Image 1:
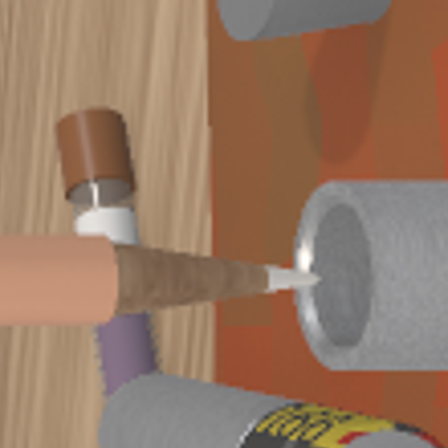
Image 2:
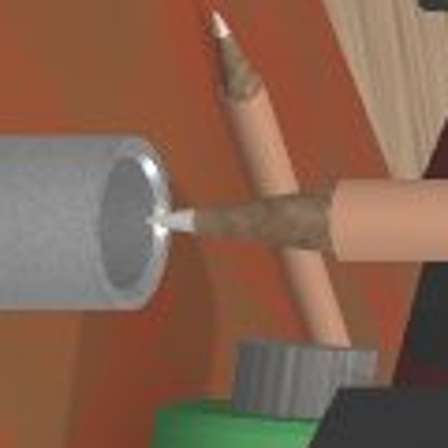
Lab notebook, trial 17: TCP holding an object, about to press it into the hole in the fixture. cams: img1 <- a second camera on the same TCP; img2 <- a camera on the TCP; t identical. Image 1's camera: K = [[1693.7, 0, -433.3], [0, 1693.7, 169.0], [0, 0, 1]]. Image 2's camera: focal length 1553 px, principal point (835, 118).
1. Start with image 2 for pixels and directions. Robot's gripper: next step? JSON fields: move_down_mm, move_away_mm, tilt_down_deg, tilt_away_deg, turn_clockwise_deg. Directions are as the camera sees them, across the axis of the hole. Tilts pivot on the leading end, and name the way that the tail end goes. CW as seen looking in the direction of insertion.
{"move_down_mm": 0.3, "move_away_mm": 0.1, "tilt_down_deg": 0, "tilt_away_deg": 0, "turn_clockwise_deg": 0}
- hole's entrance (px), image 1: (333, 276)
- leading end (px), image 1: (316, 278)
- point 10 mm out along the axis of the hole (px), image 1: (223, 276)
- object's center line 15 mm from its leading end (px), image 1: (150, 279)
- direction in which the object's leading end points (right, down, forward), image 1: [1.00, 0.00, 0.00]
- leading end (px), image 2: (148, 220)
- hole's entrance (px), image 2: (134, 223)
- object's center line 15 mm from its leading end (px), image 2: (300, 220)
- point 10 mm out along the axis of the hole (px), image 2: (235, 223)
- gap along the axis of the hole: 1.5 mm
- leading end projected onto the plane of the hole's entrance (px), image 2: (133, 220)
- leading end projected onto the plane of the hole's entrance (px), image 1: (333, 278)
